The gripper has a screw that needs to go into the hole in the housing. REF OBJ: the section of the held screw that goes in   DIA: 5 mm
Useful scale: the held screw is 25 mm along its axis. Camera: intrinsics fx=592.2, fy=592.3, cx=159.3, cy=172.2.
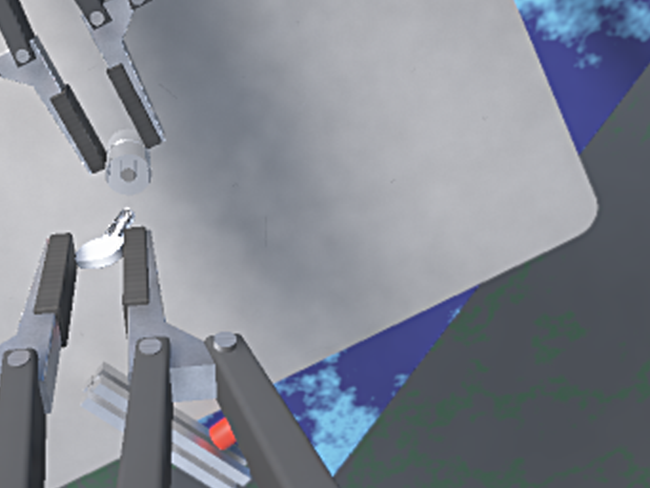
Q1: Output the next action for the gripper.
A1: Tilt the screw's rear end 23° right and 4° toward the camera, pivoting on its tip. Move the screw 1.3 mm away from the camera. Then push it straight in.
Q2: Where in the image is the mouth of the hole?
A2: x=128, y=175
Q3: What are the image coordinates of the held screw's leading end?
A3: x=128, y=214
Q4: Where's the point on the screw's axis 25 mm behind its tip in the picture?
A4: x=92, y=264
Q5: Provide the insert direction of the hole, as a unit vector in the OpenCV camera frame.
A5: [-0.05, -0.45, 0.89]
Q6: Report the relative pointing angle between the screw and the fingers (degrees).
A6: 23°
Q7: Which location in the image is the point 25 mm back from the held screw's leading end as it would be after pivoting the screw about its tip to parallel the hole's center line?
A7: x=128, y=263
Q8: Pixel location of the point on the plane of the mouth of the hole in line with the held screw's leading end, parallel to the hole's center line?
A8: x=128, y=171
